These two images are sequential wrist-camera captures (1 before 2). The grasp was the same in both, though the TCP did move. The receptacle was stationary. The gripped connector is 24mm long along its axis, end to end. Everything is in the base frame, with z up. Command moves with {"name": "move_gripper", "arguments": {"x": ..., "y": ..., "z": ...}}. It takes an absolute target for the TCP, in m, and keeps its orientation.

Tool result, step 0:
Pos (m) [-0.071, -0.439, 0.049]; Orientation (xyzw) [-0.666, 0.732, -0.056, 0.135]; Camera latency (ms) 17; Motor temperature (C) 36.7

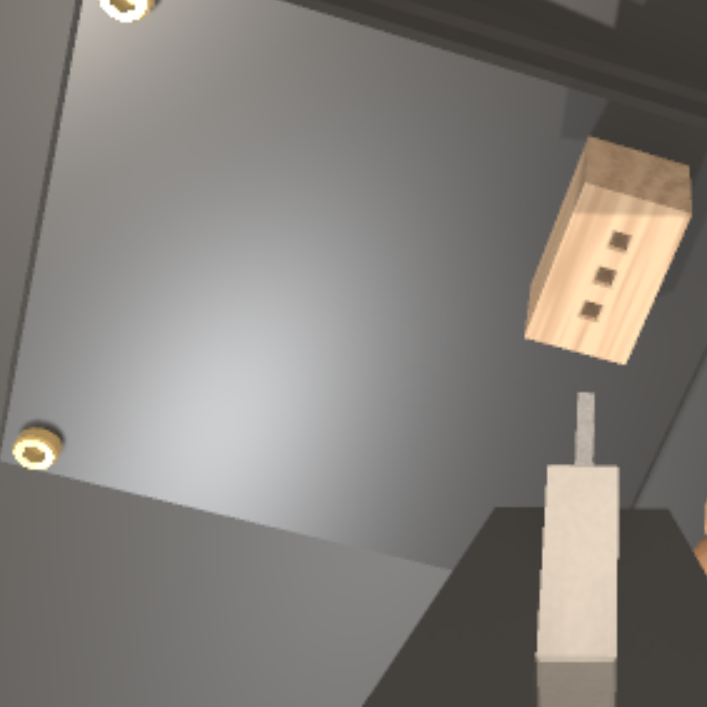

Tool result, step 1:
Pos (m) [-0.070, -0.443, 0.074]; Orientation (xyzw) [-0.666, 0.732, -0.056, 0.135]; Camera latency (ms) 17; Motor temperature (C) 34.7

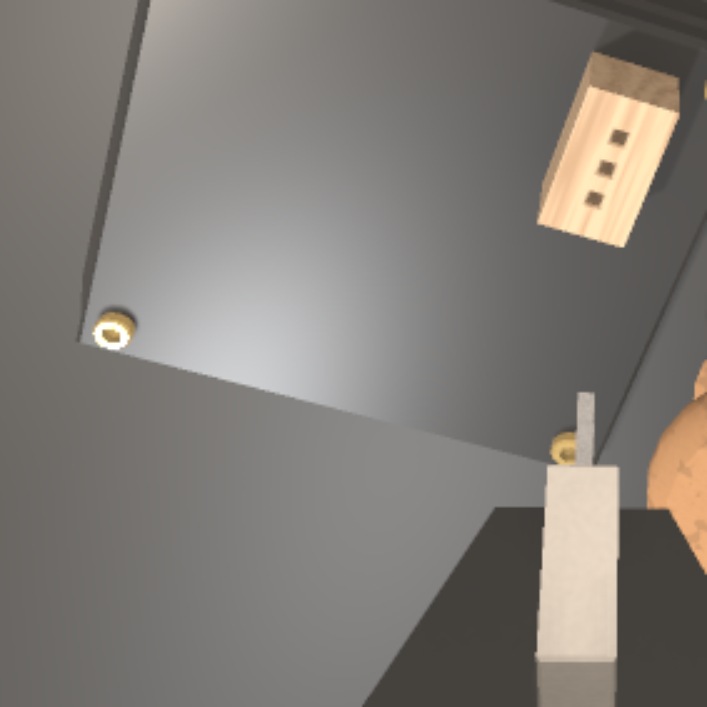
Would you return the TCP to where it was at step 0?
{"name": "move_gripper", "arguments": {"x": -0.071, "y": -0.439, "z": 0.049}}
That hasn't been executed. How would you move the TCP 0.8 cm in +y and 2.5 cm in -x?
{"name": "move_gripper", "arguments": {"x": -0.095, "y": -0.435, "z": 0.074}}
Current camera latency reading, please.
17 ms
